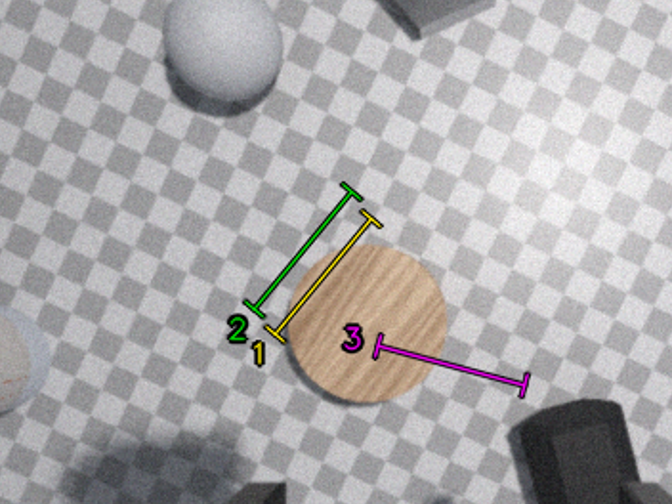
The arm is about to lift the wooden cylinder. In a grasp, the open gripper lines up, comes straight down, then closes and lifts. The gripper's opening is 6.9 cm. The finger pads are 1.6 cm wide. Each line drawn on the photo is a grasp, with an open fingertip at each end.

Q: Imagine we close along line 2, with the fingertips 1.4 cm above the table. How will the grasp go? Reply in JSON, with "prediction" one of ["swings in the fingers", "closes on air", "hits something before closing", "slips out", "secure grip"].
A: {"prediction": "closes on air"}
